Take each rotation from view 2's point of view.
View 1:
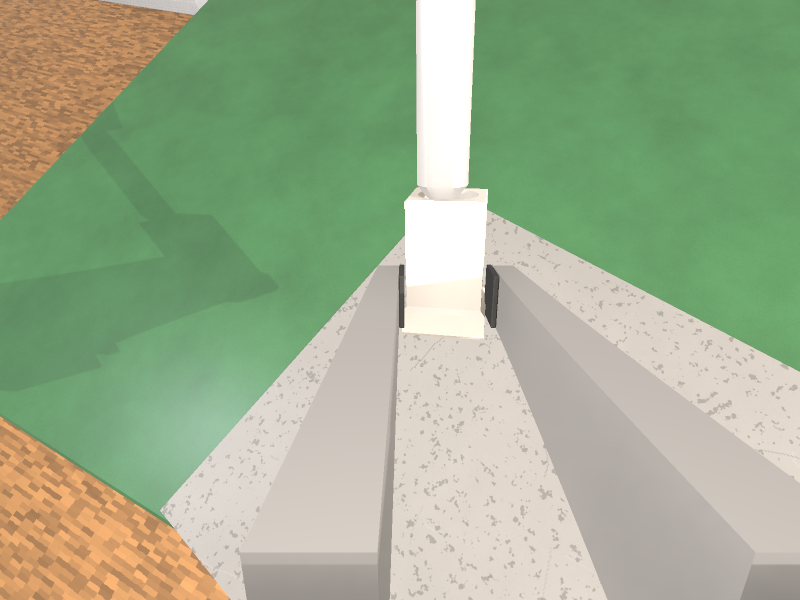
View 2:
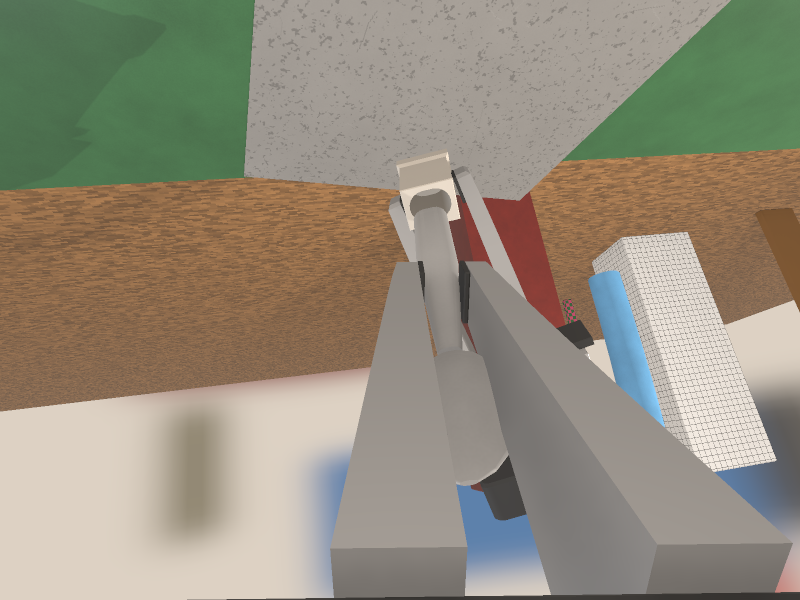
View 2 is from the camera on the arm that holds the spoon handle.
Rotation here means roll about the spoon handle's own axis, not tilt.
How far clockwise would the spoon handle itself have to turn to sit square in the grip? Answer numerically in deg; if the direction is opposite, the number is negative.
14.1
